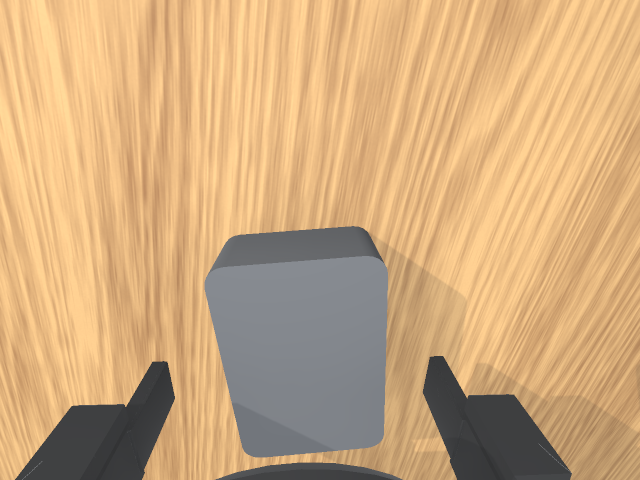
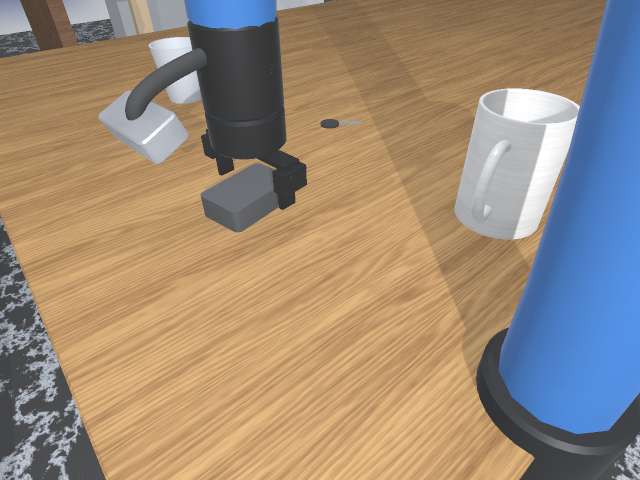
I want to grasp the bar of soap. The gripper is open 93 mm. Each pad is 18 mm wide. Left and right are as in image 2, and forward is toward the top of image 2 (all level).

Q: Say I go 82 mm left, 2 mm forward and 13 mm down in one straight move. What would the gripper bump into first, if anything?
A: The bar of soap
